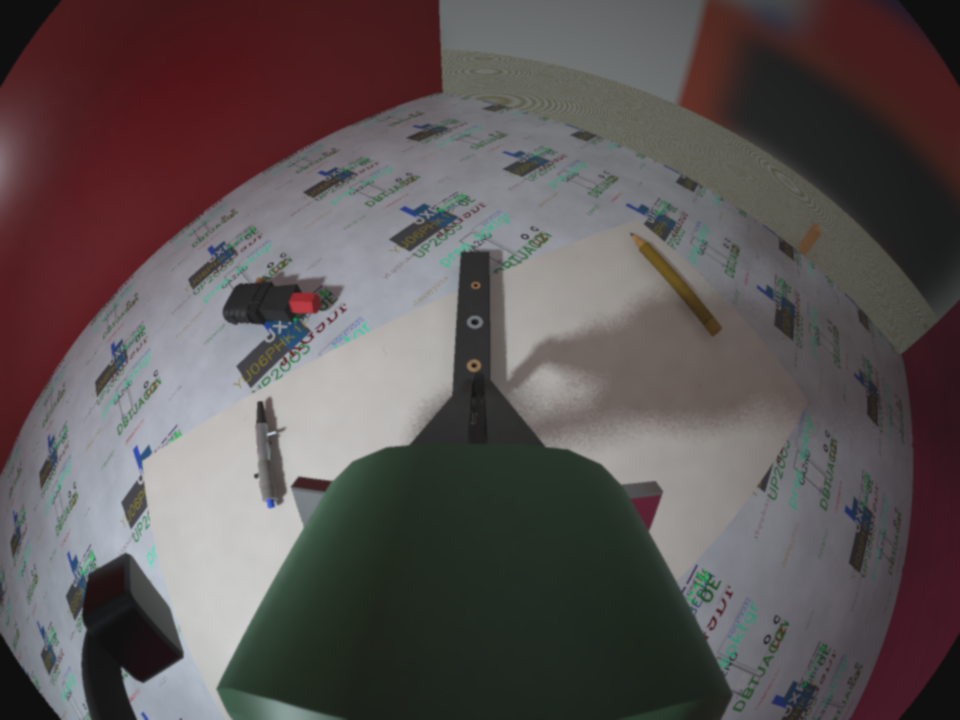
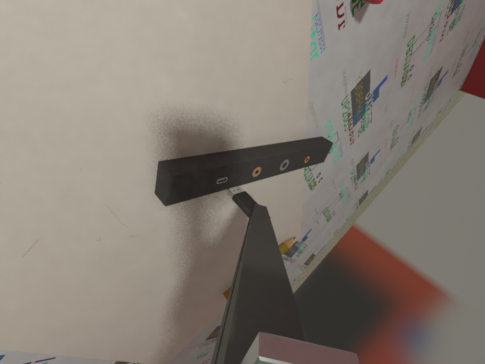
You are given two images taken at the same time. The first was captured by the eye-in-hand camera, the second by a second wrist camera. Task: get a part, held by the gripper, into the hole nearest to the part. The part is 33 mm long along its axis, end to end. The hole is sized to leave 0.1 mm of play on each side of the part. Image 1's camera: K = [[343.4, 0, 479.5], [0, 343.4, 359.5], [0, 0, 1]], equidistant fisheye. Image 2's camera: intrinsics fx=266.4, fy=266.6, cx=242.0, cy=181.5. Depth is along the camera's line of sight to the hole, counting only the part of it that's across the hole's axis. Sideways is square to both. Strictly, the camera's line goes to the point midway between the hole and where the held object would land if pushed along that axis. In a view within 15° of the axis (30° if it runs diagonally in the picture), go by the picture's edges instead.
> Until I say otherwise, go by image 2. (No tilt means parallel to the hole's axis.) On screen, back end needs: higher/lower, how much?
Higher, 4°
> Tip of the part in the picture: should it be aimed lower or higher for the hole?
lower
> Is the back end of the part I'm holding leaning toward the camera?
No.
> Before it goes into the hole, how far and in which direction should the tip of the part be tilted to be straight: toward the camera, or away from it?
4° away from the camera
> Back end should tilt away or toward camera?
toward
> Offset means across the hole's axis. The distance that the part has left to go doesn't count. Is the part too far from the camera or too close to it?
Too far from the camera, by 1.5 mm.
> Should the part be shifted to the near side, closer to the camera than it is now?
Yes
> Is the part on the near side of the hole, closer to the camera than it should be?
No
